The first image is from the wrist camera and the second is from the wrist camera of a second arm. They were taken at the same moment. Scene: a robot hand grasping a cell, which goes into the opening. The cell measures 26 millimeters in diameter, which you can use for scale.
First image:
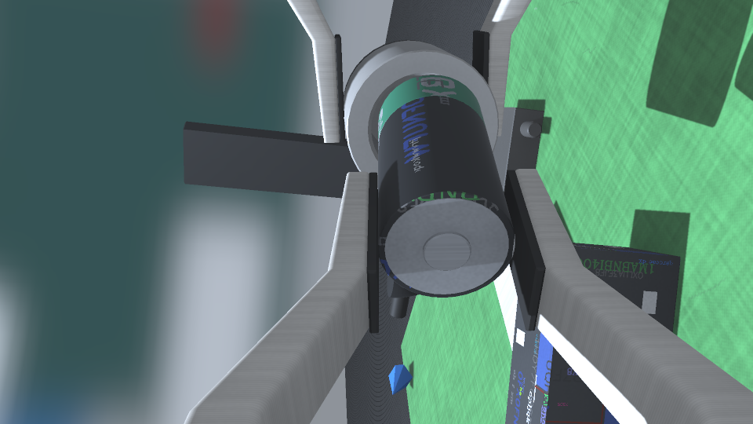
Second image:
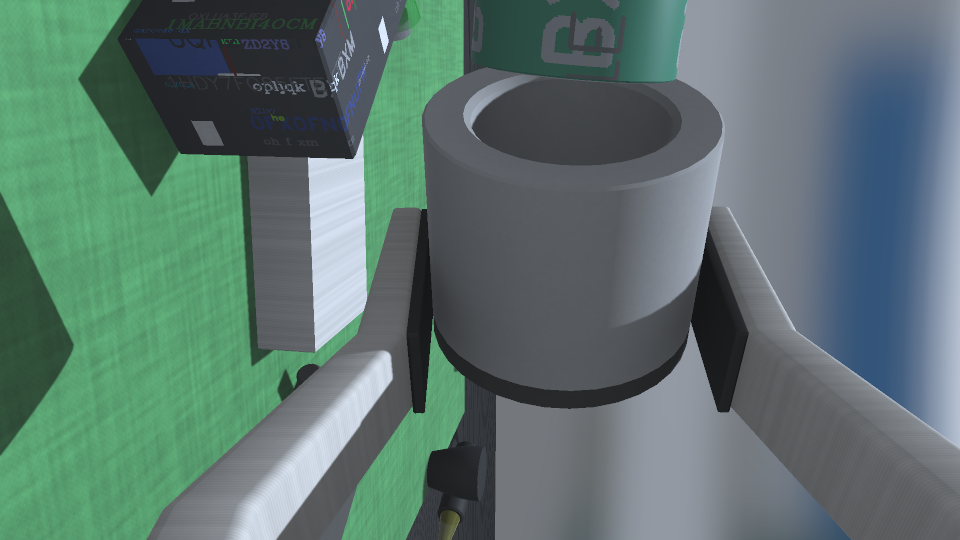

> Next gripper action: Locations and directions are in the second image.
Swing the cell's rear end 3 deg to the left and 18 deg nearer to the camera, pivoting on its tip. Move the cell 3.4 mm further from the camera. Then guide it straight in.
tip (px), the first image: [429, 122]
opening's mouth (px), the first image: [423, 129]
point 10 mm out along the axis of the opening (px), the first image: [429, 137]
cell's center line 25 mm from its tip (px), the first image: [437, 176]
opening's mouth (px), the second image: [571, 113]
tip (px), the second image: [572, 71]
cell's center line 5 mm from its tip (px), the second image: [576, 30]
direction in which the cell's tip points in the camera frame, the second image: [-0.08, 0.94, 0.32]
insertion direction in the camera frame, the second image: [0.01, 0.81, 0.59]
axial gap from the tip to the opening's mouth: 7.3 mm
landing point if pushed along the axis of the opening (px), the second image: [569, 123]
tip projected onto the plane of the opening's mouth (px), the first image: [425, 116]
